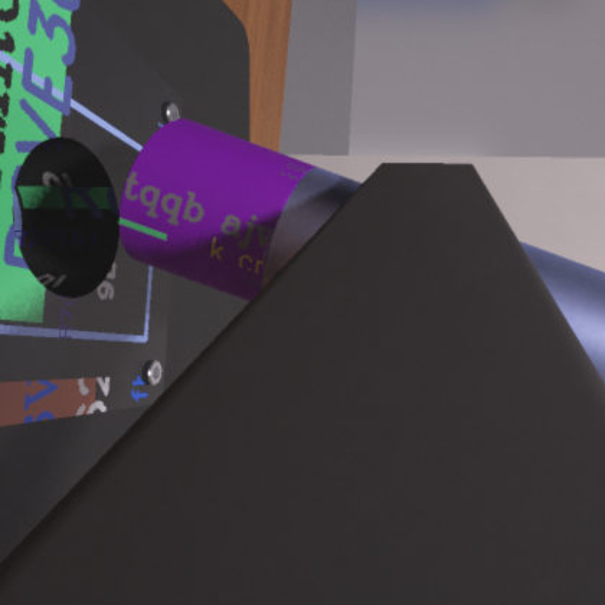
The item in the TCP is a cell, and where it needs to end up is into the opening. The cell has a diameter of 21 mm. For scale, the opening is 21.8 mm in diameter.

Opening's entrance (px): [73, 218]
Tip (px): [165, 191]
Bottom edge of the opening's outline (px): [80, 297]
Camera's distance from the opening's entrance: 9.6 cm
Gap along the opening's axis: 11.9 mm
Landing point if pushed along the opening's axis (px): [80, 190]
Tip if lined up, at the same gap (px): [159, 219]
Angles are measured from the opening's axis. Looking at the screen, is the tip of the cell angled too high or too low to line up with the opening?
Too high
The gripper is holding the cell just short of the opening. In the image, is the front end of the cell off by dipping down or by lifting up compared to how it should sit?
up
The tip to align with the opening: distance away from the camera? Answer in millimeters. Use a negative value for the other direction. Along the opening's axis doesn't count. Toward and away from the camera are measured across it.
-2.1
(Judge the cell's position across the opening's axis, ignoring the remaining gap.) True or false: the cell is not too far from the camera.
False
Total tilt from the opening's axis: 20°
